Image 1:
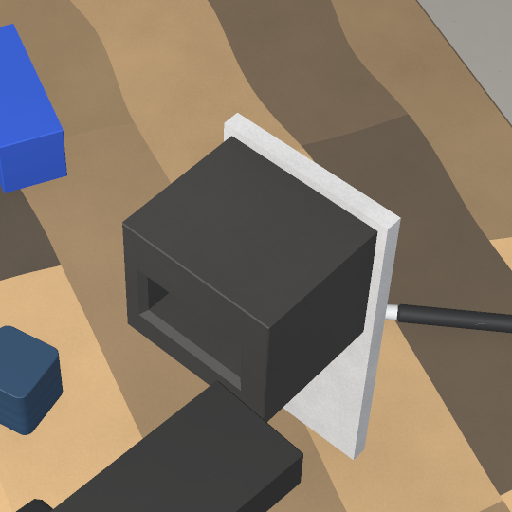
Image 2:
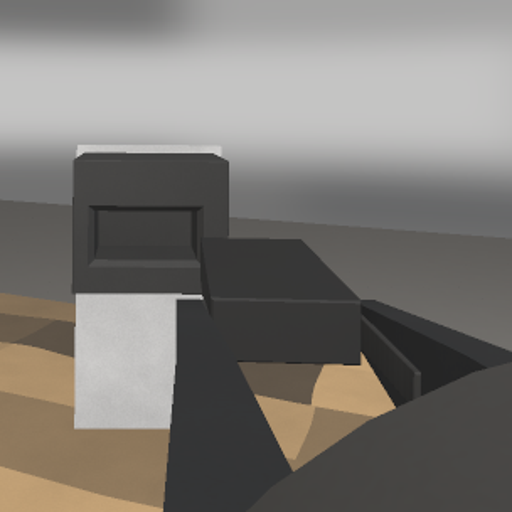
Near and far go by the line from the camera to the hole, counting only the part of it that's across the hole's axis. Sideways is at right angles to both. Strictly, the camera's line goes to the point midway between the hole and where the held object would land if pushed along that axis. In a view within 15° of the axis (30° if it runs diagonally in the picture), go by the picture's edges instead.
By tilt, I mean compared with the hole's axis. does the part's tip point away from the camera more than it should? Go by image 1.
no
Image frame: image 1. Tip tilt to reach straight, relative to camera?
2° away from the camera.
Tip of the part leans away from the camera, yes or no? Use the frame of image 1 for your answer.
No
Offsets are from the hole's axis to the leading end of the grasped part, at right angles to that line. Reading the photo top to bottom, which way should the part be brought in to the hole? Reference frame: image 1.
Toward the top
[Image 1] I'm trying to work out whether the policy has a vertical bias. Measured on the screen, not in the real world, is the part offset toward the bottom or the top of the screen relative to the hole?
Bottom
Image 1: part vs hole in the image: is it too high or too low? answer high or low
low
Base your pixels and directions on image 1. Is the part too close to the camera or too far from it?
Too close
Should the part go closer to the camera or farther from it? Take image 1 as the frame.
Farther
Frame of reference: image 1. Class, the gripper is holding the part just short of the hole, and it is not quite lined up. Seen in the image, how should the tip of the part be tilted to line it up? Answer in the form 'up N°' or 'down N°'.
up 3°
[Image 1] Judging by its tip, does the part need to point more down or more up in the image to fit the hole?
up
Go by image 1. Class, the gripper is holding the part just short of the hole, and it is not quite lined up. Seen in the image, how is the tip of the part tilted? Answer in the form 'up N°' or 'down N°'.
down 3°
